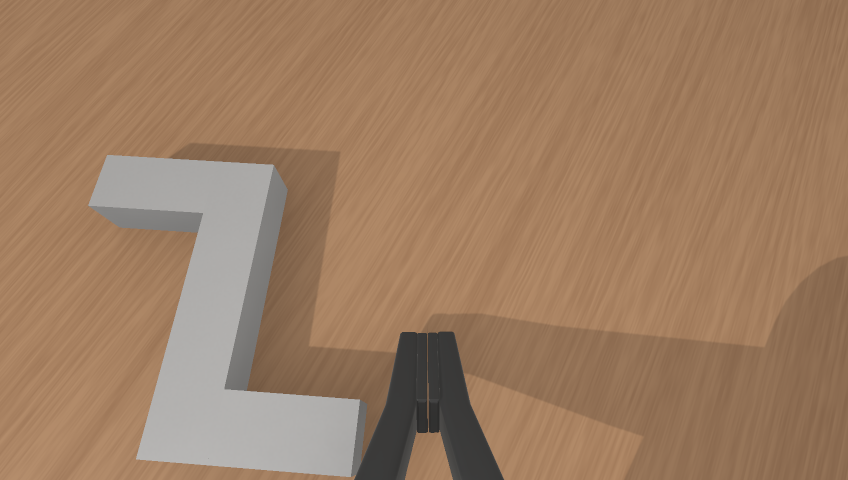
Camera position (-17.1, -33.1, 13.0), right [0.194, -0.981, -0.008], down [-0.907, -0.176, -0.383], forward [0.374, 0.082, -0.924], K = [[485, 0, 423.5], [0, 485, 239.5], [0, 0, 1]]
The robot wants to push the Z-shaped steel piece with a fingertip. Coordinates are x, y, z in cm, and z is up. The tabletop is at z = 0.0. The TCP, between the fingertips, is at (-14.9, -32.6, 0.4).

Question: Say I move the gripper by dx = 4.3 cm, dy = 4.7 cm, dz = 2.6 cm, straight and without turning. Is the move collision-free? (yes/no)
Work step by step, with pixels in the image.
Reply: Path of the gripper's tip: (427, 346) to (276, 121)
Height above the table: 0.4 cm to 3.0 cm
Nothing is in the way.
Answer: yes
